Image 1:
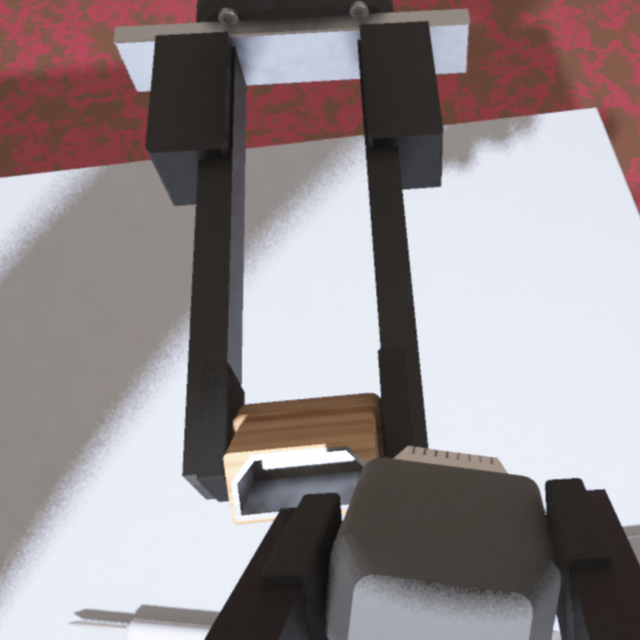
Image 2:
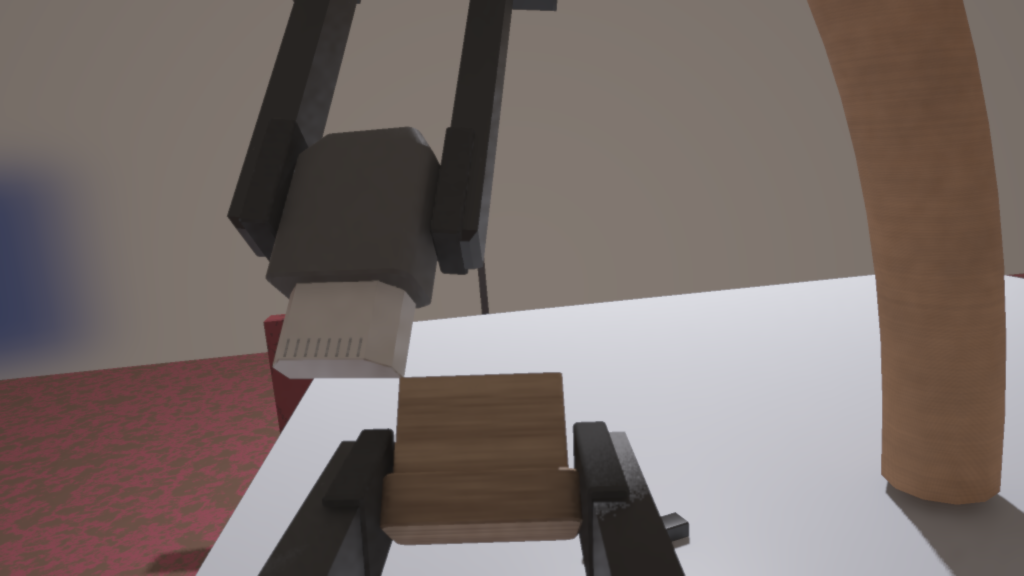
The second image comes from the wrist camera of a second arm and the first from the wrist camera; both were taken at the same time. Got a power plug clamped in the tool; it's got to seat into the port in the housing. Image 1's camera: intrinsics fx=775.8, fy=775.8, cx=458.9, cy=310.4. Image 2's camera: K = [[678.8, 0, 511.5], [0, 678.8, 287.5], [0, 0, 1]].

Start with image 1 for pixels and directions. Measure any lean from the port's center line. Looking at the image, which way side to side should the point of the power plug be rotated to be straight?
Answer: Left
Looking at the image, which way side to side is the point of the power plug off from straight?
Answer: Right
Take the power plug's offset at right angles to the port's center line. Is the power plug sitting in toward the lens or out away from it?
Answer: in
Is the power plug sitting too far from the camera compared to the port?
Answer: No
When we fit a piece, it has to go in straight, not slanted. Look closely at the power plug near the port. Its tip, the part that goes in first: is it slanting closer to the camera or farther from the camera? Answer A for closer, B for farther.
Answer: B
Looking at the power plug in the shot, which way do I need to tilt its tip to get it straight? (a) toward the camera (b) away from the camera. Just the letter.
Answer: a
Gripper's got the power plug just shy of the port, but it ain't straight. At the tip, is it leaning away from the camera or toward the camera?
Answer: Away
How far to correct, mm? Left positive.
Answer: 27 mm
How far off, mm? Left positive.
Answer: -27 mm
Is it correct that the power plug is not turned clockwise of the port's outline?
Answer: No
